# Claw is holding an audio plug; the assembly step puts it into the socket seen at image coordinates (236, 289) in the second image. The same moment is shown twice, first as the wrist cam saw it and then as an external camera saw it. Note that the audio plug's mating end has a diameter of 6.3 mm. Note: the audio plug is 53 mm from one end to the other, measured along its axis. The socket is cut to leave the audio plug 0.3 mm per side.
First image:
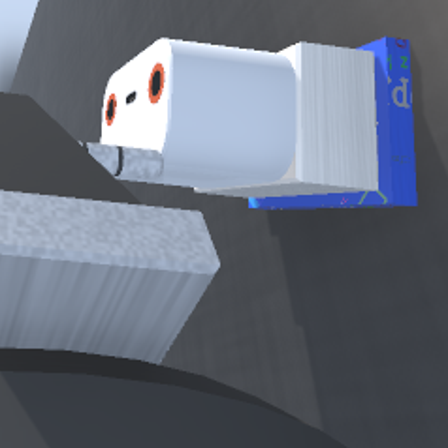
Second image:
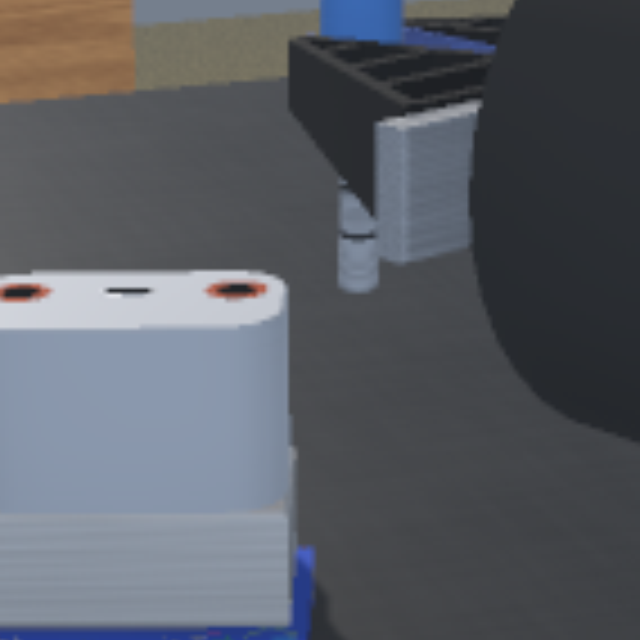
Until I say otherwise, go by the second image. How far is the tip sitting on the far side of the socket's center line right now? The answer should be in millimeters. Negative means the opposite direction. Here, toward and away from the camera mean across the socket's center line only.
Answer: -24.5
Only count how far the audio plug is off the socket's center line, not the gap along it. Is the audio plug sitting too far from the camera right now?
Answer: No
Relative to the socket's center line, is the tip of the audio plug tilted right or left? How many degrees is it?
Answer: left, 0.8°
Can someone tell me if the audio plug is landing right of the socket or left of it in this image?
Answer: It's landing right of it.
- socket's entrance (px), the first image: x=156, y=83
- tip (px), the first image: x=159, y=165
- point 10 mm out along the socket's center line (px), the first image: x=118, y=78
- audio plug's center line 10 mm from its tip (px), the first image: x=113, y=160
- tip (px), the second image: x=358, y=289
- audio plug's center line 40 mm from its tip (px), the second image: x=361, y=36
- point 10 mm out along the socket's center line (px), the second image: x=235, y=232
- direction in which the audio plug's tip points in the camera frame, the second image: [0.02, 0.87, 0.49]
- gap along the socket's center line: 6.7 mm
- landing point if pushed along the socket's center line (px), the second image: x=358, y=329
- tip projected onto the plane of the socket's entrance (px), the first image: x=189, y=168
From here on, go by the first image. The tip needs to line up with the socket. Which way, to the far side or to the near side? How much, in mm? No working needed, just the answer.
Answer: far side, 25.7 mm
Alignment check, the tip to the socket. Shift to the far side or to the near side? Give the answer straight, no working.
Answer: far side
